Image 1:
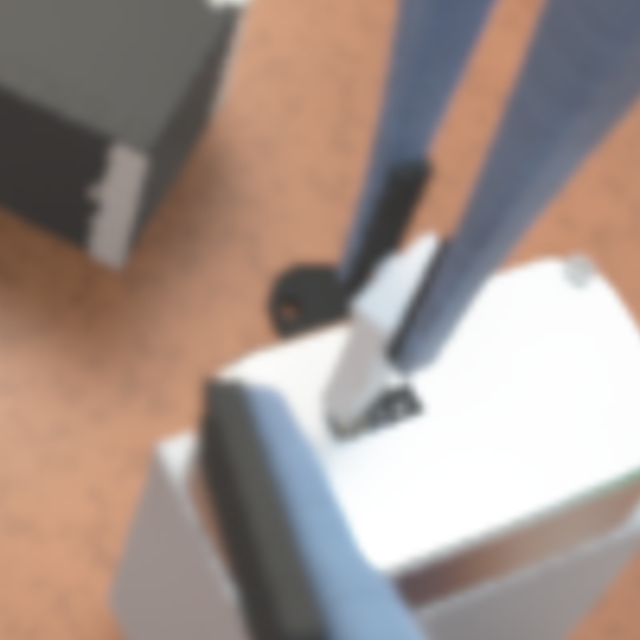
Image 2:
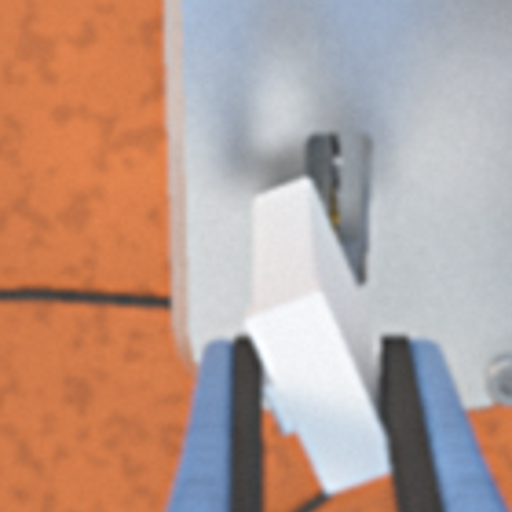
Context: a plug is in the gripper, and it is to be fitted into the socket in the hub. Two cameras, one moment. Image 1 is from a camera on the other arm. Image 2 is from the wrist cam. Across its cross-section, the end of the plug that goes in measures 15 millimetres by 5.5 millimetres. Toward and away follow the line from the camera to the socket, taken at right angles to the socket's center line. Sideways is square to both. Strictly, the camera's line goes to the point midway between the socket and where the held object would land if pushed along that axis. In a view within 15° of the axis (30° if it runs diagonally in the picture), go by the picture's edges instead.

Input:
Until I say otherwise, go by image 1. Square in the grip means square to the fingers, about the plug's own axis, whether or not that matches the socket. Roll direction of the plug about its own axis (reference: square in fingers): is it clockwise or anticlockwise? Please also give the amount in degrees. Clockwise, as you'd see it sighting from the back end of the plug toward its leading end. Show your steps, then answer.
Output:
Across its leading end, its midline runs from (348, 371) to (377, 396)
Square in the fingers, that would run from (354, 368) to (371, 399)
So it's rolled about 23° anticlockwise
So: Anticlockwise, 23 degrees
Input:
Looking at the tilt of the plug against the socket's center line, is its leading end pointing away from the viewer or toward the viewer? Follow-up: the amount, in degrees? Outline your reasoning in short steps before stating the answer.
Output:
Leading end at (363, 383)
20 mm back along its center line: (398, 307)
If it were straight, that would be at (398, 307)
The difference has a component of 0.0 px toward the viewer
At about 6.08 px/mm, that's 0.0 / 6.08 = 0.0 mm
Its back end leans asin(0.0 / 20) = 0° that way
So: 0 degrees
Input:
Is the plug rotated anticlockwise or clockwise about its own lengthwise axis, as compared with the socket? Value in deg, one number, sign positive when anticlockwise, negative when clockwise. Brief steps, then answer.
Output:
Across its leading end, its midline runs from (348, 371) to (377, 396)
Matched to the socket, that would run from (354, 368) to (371, 399)
So it's rolled about 23° anticlockwise
So: 23
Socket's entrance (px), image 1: (375, 412)
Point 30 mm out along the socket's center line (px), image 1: (430, 298)
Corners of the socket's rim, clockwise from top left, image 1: (318, 411), (411, 379), (431, 414), (337, 447)
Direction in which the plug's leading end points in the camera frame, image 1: [-0.03, 0.53, 0.85]
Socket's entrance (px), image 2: (337, 211)
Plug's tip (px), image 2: (311, 256)
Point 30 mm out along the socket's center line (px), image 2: (357, 362)
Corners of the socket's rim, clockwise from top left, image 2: (306, 133), (372, 133), (367, 286), (303, 286)
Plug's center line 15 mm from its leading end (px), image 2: (318, 330)
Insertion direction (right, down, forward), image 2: [0.00, -0.43, 0.90]
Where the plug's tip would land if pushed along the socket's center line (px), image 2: (309, 233)
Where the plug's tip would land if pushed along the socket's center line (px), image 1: (354, 402)
